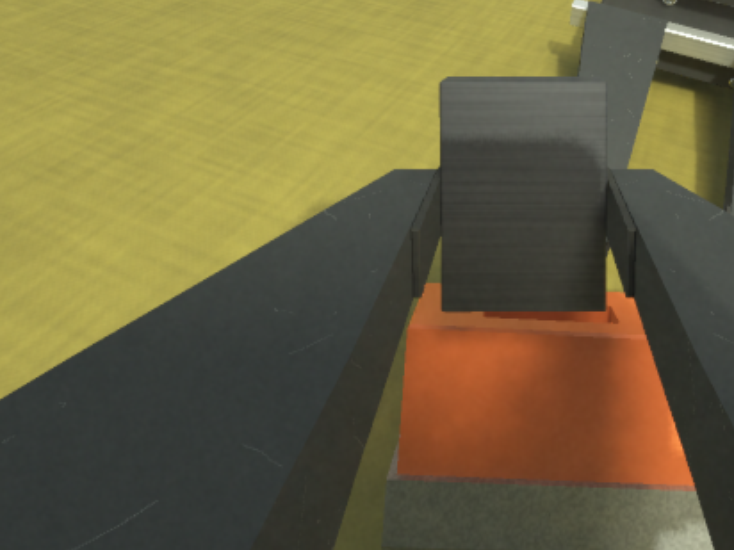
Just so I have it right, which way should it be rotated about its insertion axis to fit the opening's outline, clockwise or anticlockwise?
Anticlockwise

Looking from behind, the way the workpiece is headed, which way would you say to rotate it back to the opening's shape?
Counterclockwise.

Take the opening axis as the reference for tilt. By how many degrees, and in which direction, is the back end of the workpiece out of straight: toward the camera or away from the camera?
8°, toward the camera

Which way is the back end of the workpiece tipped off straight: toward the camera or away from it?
The back end is tipped toward the camera.

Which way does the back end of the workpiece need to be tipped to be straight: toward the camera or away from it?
The back end needs to be tipped away from the camera.

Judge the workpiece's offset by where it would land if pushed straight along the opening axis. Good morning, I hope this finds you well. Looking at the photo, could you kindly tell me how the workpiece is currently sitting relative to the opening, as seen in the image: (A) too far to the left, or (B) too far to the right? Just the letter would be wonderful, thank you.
A

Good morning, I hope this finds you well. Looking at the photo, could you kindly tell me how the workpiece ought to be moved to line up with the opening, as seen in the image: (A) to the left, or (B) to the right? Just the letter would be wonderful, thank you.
B

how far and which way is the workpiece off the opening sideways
5 mm left

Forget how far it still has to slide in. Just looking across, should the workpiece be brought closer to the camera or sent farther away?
farther away

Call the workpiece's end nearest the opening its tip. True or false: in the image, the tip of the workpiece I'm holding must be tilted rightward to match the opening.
False
